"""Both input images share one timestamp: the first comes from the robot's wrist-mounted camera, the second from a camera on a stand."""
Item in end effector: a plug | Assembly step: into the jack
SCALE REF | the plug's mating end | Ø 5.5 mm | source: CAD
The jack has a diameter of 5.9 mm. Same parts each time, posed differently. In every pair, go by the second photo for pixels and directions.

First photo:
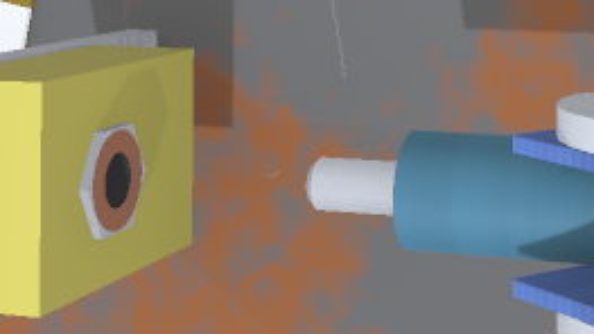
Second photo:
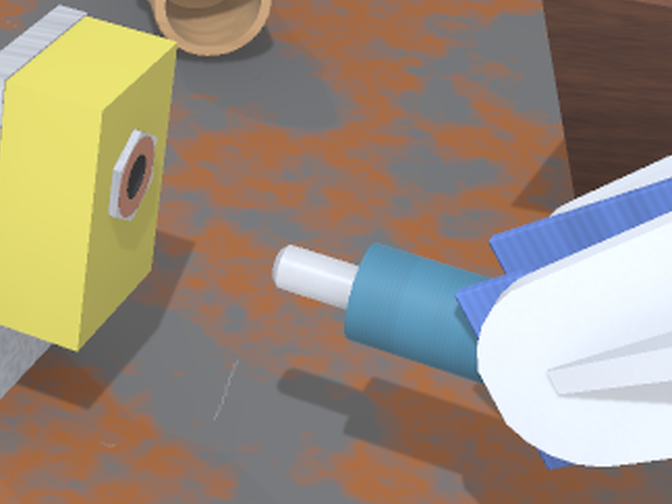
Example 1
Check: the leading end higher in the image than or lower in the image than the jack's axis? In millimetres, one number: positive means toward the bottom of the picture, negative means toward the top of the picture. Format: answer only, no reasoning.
5.1
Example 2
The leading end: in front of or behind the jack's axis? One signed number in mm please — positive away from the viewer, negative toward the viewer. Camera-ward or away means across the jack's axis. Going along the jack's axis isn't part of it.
3.0
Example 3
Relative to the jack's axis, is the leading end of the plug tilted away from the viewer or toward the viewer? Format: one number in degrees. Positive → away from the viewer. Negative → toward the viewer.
0
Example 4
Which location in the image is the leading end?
[278, 264]
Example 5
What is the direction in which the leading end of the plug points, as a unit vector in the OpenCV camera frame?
[-0.89, -0.24, 0.39]

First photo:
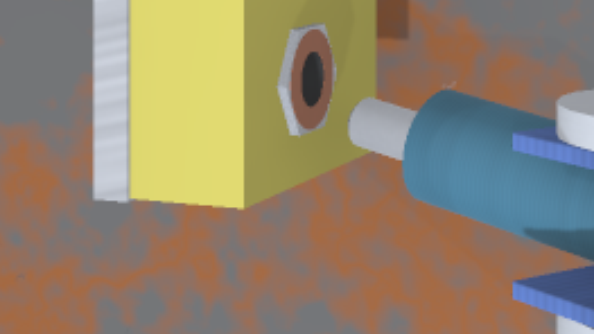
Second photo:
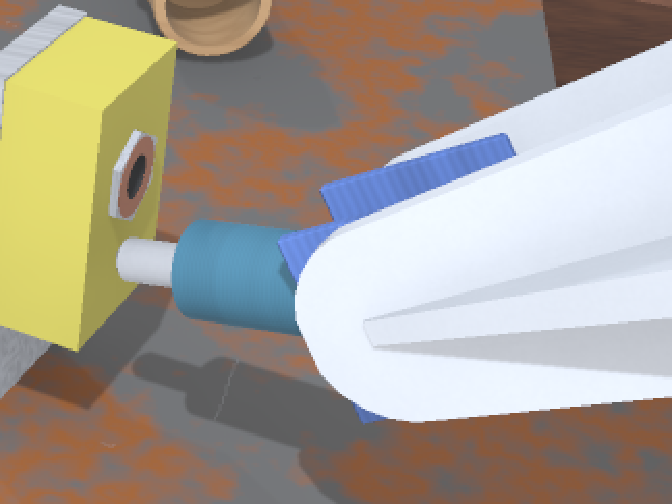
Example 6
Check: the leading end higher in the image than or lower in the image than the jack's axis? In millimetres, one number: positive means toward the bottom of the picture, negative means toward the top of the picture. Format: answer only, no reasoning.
10.2
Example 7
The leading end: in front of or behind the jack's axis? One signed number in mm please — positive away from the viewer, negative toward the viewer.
-0.3
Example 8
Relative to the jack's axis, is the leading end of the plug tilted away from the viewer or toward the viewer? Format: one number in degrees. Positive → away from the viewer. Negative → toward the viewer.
16
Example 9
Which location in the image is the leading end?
[124, 258]
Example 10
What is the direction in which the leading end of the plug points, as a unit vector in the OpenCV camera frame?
[-0.80, -0.02, 0.59]

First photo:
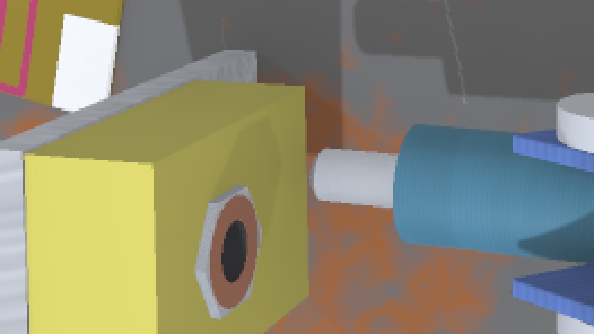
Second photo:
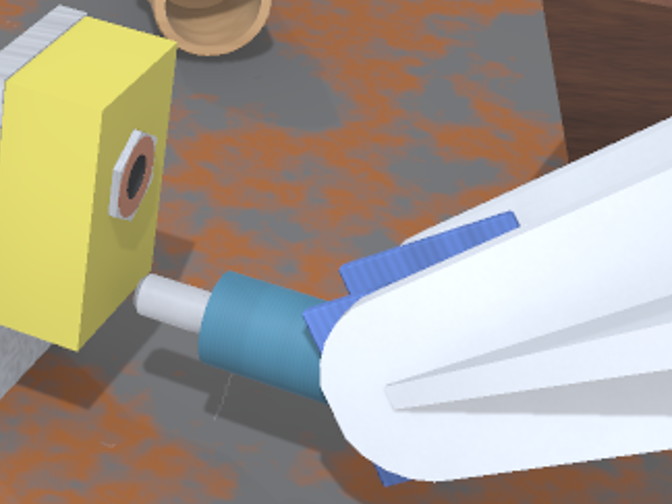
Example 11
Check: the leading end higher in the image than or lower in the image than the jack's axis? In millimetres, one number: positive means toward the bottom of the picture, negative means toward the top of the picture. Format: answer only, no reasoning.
13.9
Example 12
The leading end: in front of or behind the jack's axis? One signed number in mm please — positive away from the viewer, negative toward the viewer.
12.2
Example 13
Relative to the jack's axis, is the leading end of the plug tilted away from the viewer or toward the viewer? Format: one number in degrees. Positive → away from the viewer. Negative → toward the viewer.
1
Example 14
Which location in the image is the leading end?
[140, 292]
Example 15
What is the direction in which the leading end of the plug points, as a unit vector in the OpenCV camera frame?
[-0.89, -0.22, 0.41]

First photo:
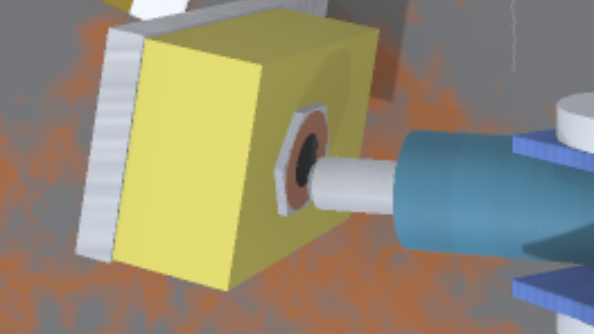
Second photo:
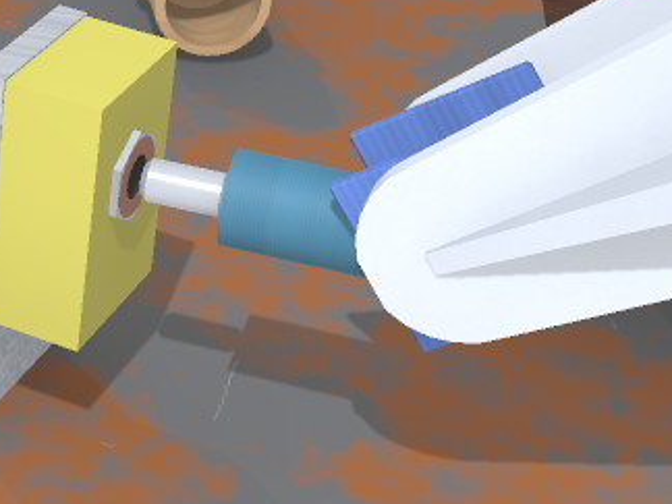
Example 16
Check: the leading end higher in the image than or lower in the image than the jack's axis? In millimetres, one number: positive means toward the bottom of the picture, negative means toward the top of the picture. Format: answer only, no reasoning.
-0.1
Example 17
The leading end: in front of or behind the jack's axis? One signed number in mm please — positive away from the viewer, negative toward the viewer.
-2.2
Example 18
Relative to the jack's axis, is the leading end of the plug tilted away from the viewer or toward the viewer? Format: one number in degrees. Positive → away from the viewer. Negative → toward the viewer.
-8
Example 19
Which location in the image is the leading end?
[143, 178]
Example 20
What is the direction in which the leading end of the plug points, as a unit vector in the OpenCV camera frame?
[-0.95, -0.18, 0.24]

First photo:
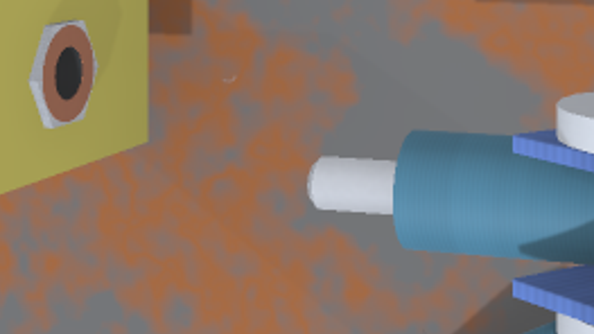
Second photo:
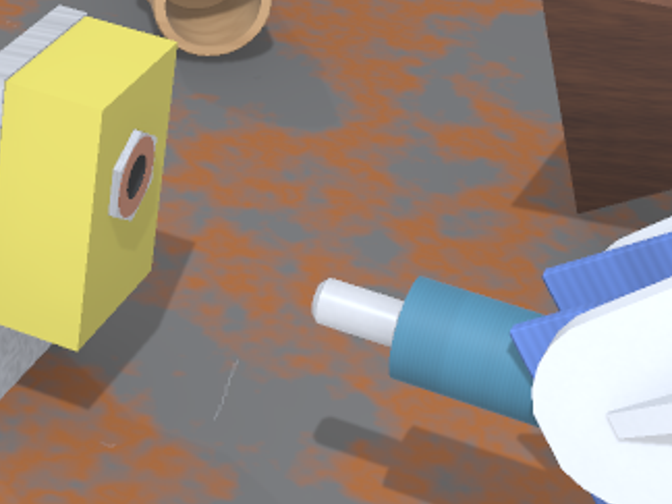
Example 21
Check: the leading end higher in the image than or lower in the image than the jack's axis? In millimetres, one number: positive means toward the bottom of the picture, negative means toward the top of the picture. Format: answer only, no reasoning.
7.4
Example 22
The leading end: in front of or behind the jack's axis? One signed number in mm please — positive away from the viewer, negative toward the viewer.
-7.9
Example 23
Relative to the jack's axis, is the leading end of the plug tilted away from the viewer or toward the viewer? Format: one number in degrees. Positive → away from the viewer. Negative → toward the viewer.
0
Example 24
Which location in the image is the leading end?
[317, 298]
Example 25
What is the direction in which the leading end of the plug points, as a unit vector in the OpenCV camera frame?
[-0.89, -0.24, 0.39]
